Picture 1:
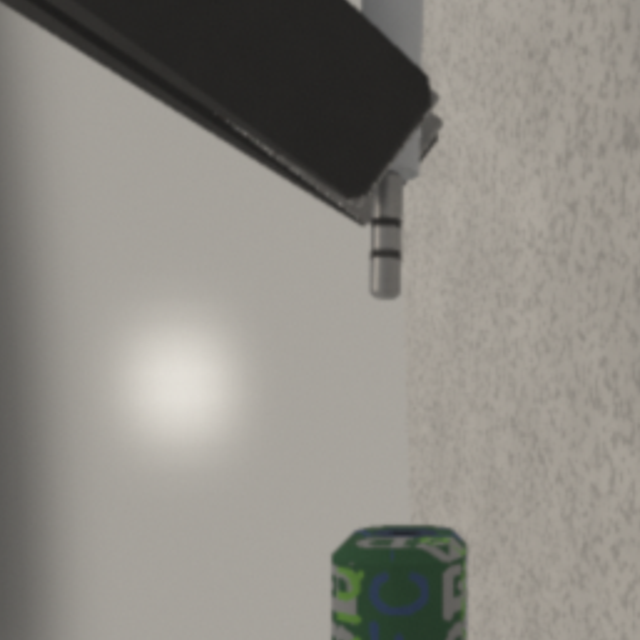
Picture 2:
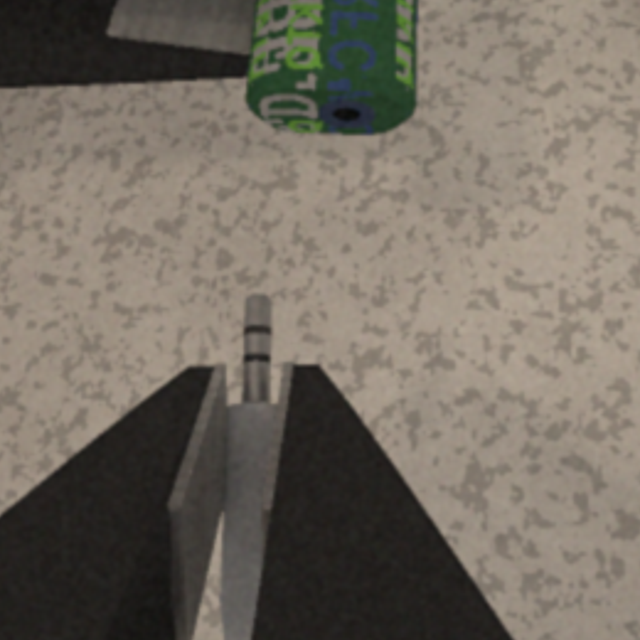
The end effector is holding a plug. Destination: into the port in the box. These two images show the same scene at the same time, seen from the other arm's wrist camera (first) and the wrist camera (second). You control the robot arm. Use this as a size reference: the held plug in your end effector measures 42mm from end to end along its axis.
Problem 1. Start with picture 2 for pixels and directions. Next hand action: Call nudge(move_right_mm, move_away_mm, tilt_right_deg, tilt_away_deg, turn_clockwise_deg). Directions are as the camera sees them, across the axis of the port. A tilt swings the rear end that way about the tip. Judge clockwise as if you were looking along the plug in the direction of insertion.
nudge(10.0, 0.5, -3, -1, 0)
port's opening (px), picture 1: [405, 533]
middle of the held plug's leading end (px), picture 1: [385, 298]
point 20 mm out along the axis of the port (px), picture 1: [404, 370]
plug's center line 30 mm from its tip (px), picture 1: [391, 30]
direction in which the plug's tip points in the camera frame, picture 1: [-0.03, 1.00, -0.01]
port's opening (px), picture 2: [346, 114]
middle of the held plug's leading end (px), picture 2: [258, 296]
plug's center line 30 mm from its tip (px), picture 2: [252, 550]
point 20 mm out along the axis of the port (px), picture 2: [340, 246]
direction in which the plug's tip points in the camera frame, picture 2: [0.00, -0.90, 0.44]
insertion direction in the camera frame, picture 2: [0.06, -0.88, 0.46]
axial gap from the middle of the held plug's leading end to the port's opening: 27.8 mm
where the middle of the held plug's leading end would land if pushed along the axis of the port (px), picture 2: [275, 107]
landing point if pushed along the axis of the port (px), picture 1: [386, 545]
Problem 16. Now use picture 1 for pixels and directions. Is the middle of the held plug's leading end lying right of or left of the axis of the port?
left
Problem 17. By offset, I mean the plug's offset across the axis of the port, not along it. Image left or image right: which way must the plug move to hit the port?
Image right
